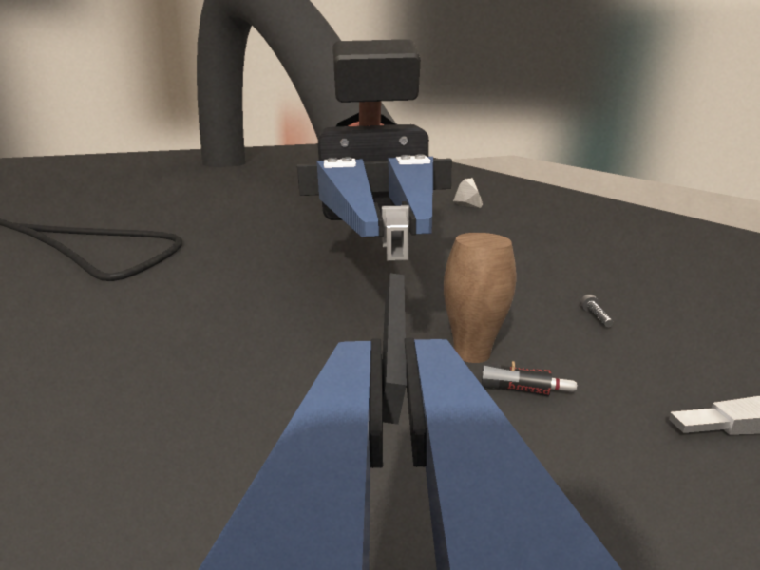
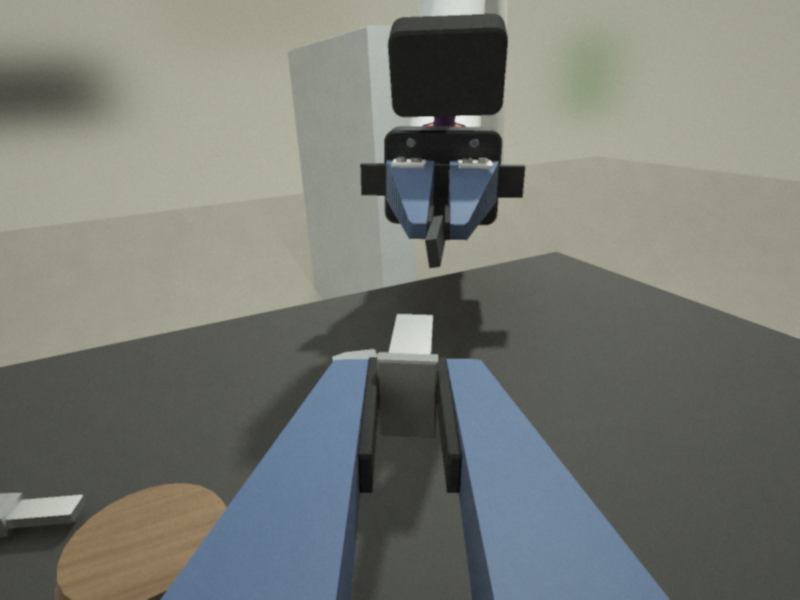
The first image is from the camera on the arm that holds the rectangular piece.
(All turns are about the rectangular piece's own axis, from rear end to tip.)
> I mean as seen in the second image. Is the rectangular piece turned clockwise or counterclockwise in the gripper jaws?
counterclockwise
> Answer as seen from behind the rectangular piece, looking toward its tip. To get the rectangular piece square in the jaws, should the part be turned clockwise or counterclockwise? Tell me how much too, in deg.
10° counterclockwise
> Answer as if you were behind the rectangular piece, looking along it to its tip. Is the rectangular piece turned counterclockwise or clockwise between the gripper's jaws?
clockwise
